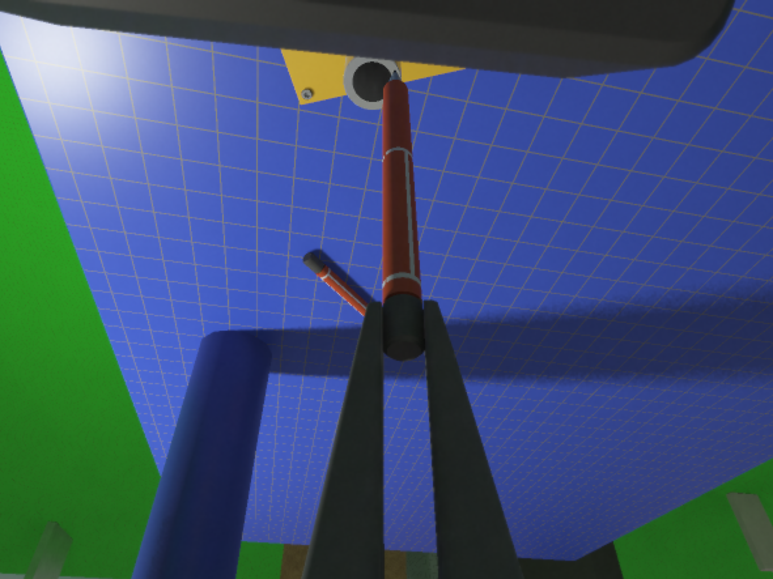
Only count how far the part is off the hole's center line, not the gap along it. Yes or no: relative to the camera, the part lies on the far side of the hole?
No

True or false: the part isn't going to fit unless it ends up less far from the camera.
False

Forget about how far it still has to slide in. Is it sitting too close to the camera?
Yes

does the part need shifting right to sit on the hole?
no
